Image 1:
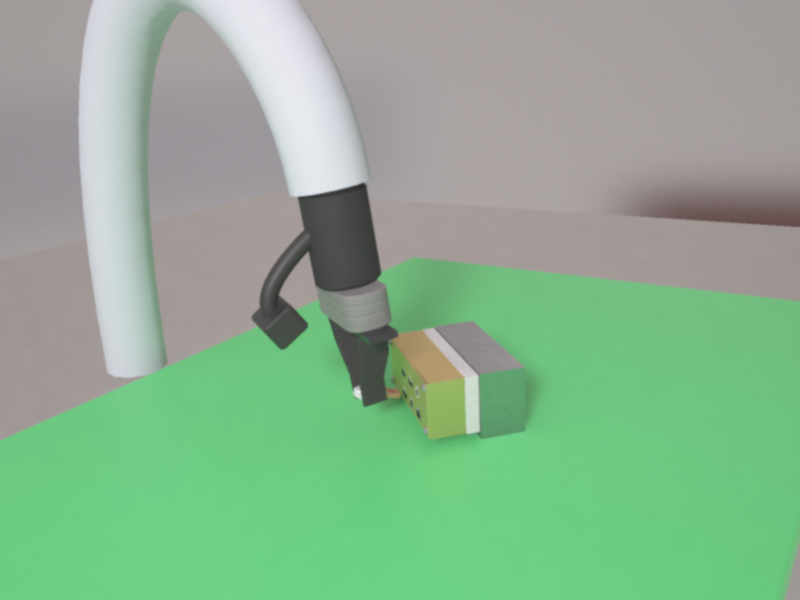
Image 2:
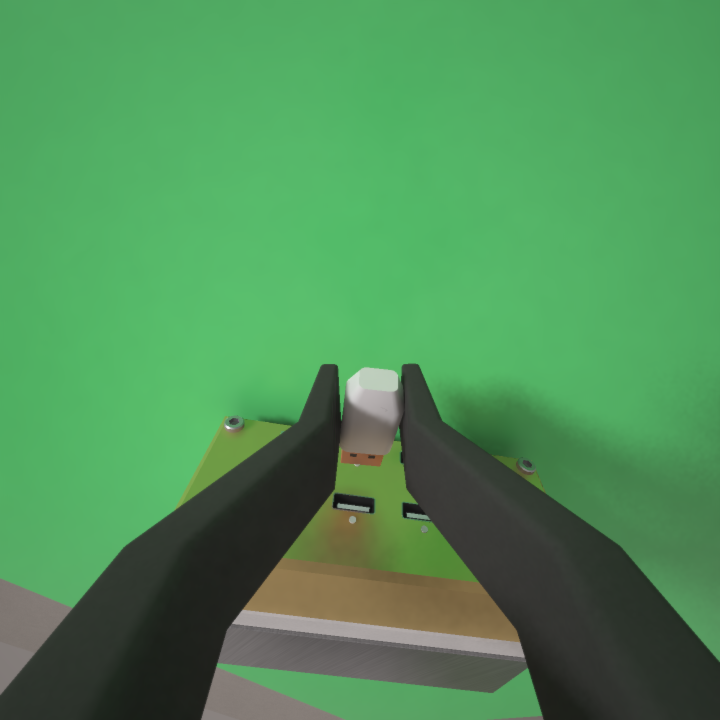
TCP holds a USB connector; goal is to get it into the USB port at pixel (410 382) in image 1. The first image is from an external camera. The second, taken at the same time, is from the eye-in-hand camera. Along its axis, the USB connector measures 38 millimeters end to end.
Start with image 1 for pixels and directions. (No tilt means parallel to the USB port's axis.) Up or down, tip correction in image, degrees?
Up 10°
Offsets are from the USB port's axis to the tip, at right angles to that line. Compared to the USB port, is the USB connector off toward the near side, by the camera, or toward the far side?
Toward the far side, 3.4 mm.
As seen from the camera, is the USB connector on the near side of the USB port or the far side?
far
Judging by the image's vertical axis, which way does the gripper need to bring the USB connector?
Up
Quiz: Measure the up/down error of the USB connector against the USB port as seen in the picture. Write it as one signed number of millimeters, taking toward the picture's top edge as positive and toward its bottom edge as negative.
-7.3 mm
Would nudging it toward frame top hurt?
No
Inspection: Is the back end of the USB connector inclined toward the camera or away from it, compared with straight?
The back end is inclined 6° toward the camera.
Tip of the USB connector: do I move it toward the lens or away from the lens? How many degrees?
Toward the lens, 6°
